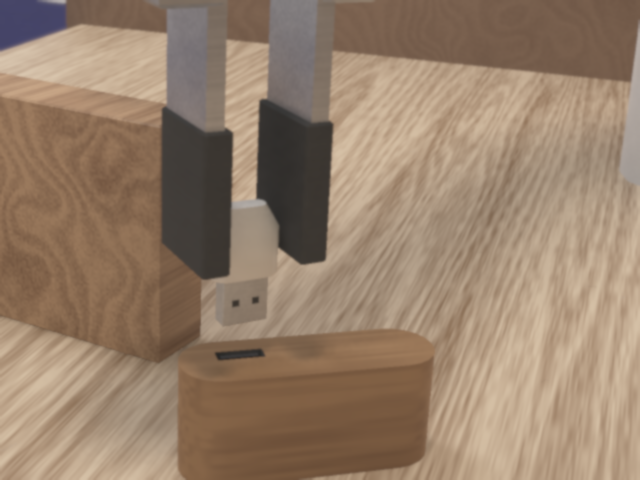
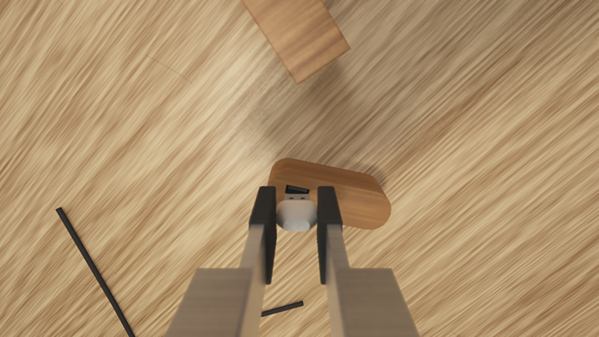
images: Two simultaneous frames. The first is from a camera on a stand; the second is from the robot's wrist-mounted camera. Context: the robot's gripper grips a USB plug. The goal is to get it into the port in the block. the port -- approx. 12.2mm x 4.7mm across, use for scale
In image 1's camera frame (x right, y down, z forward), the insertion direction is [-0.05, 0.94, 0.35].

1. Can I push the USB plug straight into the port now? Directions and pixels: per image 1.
Not yet. Twist the USB plug 12° clockwise, as seen from its back end. Then push it straight in.
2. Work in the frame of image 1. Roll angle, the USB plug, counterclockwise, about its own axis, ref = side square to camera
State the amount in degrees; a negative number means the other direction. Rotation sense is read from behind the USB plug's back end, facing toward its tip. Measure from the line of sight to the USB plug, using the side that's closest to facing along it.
26
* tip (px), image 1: (241, 319)
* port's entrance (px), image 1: (240, 354)
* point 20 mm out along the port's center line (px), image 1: (242, 280)
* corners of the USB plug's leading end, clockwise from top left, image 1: (214, 319), (259, 312), (267, 319), (222, 327)
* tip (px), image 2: (297, 198)
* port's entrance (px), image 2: (297, 191)
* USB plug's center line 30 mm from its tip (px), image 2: (296, 225)
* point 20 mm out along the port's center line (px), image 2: (296, 206)
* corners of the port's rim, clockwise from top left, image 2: (286, 184), (310, 189), (308, 197), (284, 193)
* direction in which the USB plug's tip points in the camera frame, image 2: [0.00, -0.29, 0.96]
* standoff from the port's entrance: 9.5 mm
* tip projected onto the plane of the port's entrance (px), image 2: (297, 191)
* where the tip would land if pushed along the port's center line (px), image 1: (240, 354)
